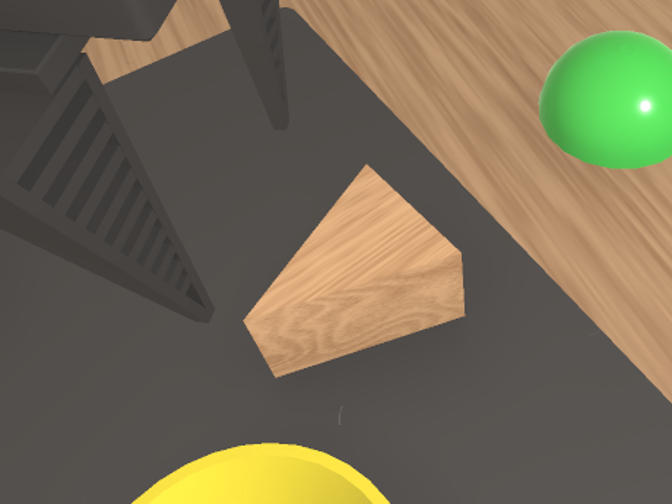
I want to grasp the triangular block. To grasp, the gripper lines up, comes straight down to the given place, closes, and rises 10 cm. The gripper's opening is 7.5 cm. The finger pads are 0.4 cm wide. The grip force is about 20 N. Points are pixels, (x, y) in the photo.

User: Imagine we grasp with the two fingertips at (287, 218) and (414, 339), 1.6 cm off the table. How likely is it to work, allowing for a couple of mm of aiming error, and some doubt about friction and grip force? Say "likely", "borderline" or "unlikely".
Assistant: likely
